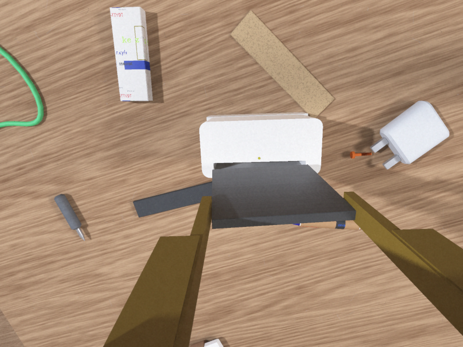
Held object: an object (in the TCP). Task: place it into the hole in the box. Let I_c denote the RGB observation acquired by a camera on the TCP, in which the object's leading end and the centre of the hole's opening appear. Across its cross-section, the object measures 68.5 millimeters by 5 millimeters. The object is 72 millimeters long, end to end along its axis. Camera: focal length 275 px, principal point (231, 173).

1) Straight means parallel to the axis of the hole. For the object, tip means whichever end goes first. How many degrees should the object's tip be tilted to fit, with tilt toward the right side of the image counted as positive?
6°
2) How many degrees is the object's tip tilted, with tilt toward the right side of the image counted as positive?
-6°
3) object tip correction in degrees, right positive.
6
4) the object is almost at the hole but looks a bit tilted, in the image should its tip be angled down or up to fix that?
its tip should be angled down.
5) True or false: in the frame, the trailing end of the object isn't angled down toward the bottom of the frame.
False
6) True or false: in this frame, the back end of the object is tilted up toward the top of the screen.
False
